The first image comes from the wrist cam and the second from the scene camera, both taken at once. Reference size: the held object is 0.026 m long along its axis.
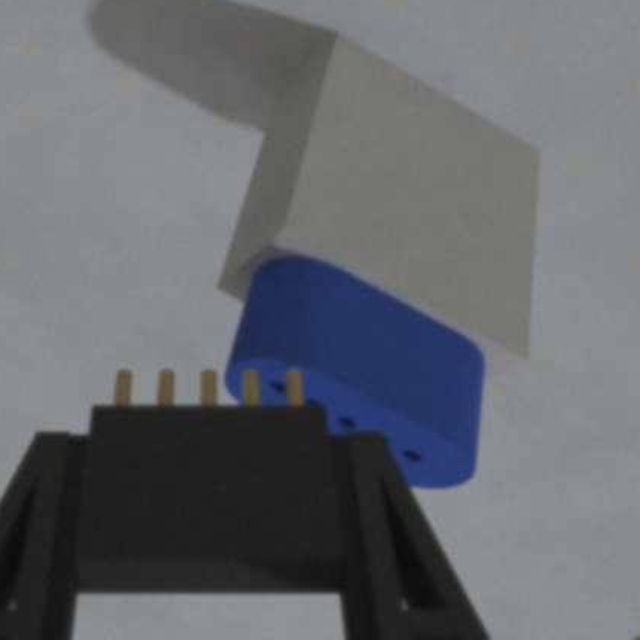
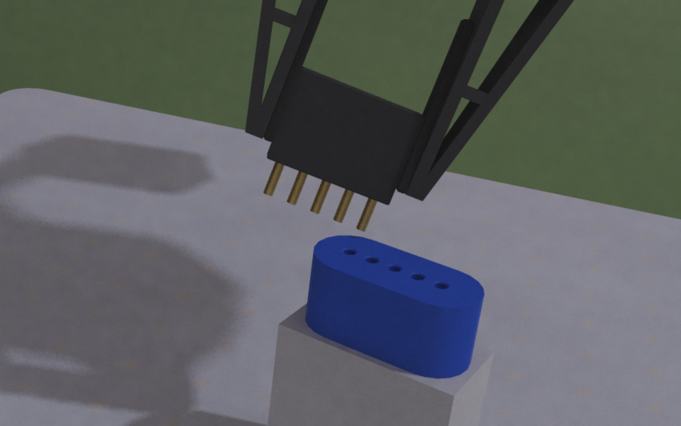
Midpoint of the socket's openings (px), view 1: (345,423)
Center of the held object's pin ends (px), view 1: (208,374)
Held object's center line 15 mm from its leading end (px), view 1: (208,479)
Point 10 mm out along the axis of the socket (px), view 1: (330,497)
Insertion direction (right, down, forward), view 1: [0.26, -0.69, 0.68]
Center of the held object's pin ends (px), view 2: (314,212)
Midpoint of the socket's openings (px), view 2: (394,267)
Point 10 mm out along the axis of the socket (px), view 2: (401,221)
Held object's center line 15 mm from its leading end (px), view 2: (341,143)
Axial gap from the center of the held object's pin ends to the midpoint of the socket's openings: 4 mm
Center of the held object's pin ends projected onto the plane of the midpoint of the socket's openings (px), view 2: (312,230)
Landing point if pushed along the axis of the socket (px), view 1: (217,344)
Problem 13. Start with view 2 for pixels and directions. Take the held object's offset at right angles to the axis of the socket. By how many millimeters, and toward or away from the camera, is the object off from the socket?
11 mm away from the camera.
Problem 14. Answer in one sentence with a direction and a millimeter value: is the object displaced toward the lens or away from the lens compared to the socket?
It is displaced 11 mm away from the lens.
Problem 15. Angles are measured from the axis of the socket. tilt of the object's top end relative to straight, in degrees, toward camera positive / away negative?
-15.7°
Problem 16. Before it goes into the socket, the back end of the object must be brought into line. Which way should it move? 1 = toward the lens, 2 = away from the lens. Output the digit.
1
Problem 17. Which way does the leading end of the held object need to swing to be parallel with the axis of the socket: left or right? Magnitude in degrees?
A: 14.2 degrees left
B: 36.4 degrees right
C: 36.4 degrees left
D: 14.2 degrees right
D
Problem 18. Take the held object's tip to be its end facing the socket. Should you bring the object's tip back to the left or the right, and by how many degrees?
The right, 14.2°
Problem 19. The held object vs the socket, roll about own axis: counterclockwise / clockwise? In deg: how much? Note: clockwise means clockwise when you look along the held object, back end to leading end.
29.2 degrees counterclockwise
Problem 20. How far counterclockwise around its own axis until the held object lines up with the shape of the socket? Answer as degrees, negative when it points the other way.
-29.2
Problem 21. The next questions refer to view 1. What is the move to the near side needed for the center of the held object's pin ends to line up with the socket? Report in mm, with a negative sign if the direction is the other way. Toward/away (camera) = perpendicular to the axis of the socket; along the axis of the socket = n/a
-11
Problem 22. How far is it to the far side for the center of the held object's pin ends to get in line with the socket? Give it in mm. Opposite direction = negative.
+11
